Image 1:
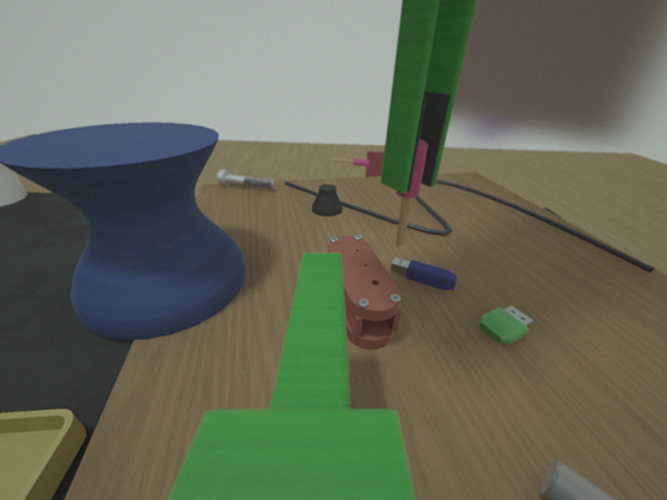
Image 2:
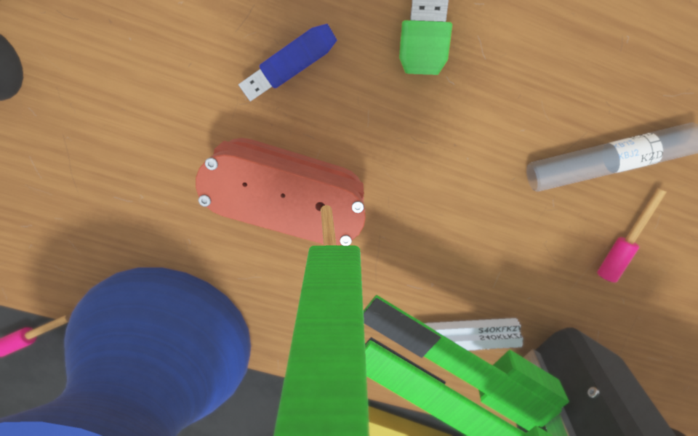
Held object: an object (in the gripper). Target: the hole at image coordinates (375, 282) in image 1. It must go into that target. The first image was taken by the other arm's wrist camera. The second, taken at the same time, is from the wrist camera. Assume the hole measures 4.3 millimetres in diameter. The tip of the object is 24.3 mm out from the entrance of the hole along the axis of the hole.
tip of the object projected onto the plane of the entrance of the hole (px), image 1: [393, 281]
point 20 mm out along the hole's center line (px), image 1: [379, 251]
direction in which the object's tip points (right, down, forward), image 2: [-0.10, -0.54, 0.84]
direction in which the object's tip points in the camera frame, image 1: [0.04, 0.74, 0.67]
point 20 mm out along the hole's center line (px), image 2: [316, 227]
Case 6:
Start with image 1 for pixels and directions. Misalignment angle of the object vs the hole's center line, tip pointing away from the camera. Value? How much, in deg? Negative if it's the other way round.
9.8
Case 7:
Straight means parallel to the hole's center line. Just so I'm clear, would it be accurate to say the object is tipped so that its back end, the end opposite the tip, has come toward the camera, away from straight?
Yes
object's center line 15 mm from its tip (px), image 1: [403, 219]
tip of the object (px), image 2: [326, 210]
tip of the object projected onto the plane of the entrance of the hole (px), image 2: [329, 186]
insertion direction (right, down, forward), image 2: [0.00, -0.42, 0.91]
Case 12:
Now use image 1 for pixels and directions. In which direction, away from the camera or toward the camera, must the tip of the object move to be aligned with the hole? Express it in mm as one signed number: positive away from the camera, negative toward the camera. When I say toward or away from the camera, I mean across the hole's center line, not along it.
-3
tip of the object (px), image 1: [399, 243]
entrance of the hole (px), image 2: [320, 206]
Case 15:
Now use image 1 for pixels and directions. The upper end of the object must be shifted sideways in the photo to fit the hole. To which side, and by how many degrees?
Right, 1.5°
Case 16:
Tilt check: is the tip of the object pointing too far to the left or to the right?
right
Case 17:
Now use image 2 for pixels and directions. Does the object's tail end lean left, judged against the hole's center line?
no
